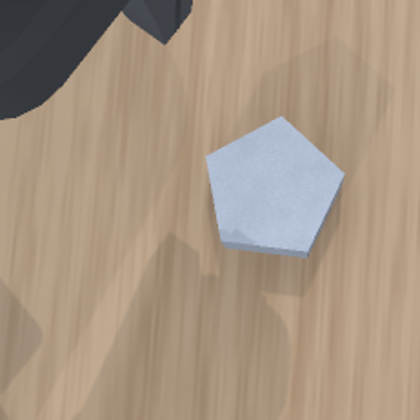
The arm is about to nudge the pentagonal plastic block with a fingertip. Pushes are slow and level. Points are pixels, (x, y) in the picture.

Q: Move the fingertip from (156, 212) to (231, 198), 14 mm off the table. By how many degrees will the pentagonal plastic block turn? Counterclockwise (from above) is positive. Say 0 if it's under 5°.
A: 0
